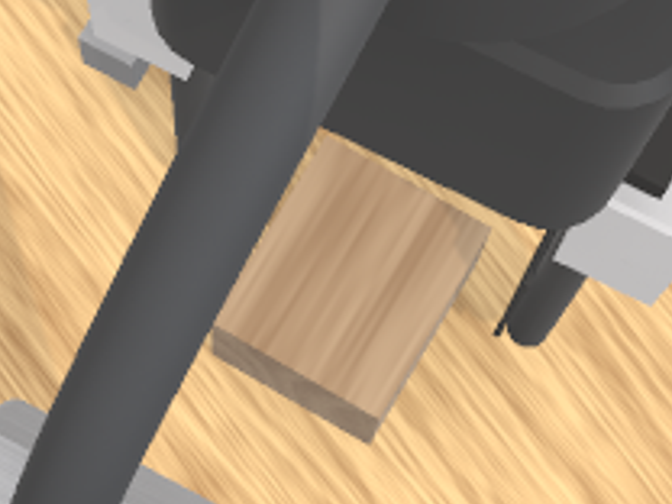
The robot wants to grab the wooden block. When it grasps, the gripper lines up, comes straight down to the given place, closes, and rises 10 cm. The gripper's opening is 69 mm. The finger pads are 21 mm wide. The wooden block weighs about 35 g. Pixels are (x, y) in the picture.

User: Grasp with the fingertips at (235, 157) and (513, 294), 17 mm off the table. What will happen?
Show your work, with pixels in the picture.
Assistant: Way in: clear.
The fingers overlap it by 12 mm from their tips.
Width at the pads: 41 mm
Once gripped, the pads press on it head-on.
Weight: about 35 g
Center of mass: (348, 293), 18 mm horizontally from the middle of where it's gripped
The pads can hold that.
Answer: It's held firmly, and lifts cleanly.
